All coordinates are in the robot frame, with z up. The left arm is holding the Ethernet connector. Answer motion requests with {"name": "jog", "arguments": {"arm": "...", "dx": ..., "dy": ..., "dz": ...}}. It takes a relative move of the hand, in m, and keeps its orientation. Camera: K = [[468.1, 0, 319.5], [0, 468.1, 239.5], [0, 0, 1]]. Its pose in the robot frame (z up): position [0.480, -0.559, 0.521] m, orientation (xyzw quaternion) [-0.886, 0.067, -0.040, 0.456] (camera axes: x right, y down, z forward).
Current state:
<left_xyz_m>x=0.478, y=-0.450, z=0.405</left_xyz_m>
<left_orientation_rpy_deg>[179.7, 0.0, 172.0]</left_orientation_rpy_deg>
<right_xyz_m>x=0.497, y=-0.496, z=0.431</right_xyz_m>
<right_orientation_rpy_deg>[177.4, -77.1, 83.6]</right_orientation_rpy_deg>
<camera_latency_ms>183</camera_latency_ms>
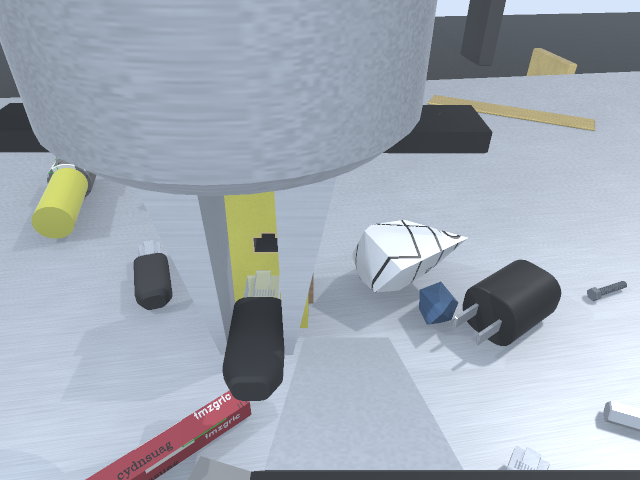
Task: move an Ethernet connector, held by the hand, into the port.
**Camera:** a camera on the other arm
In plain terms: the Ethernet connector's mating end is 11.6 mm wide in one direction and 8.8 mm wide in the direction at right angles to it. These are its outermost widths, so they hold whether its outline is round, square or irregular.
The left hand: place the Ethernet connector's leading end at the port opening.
{"name": "jog", "arguments": {"arm": "left", "dx": 0.003, "dy": 0.023, "dz": 0.000}}
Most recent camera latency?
183 ms
